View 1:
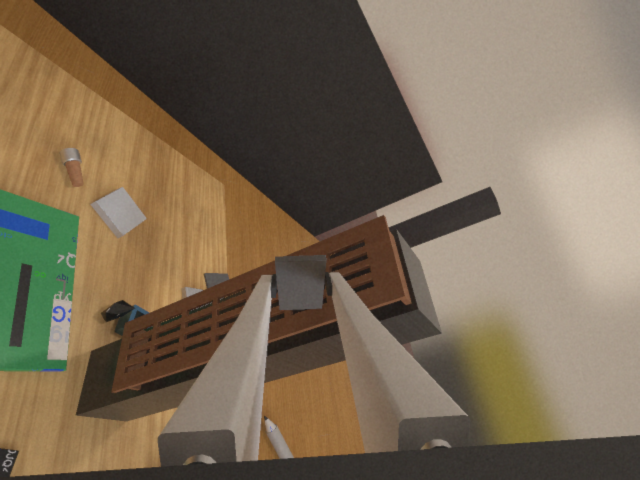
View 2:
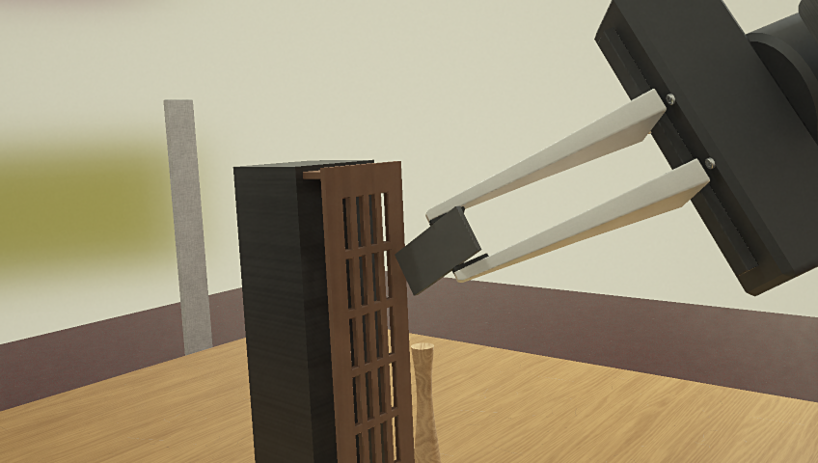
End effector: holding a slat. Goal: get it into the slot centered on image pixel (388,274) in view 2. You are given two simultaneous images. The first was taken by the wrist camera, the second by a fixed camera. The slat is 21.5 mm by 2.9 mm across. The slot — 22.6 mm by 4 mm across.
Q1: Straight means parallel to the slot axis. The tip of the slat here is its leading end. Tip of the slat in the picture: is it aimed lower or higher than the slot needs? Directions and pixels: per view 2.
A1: lower
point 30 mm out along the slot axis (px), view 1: (274, 284)
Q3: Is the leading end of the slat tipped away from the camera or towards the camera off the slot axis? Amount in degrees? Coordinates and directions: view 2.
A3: 10.7 degrees away
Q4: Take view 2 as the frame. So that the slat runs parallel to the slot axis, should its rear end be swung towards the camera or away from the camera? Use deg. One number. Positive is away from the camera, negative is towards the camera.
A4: 10.7
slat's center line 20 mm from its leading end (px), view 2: (432, 254)
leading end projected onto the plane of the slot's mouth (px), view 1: (308, 311)
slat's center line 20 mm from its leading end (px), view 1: (300, 287)
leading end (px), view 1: (300, 306)
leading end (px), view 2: (405, 274)
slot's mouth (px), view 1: (307, 305)
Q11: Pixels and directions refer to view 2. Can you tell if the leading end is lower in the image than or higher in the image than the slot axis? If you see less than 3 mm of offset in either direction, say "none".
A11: none
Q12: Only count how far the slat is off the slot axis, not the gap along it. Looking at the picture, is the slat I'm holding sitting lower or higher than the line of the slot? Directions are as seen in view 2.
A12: higher
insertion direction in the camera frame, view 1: [0.50, 0.46, 0.73]
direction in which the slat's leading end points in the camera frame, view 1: [-0.03, 0.60, 0.80]
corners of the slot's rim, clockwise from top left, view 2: (384, 251), (390, 250), (392, 297), (386, 299)
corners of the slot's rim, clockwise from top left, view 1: (289, 308), (325, 295), (326, 302), (290, 315)
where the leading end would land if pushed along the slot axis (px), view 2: (393, 273)
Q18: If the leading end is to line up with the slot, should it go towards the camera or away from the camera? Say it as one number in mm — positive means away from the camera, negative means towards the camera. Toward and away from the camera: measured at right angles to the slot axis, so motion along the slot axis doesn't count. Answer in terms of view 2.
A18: -3.5
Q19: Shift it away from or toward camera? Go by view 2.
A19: Toward
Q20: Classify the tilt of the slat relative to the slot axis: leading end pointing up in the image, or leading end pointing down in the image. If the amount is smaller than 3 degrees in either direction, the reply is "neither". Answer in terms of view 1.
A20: down
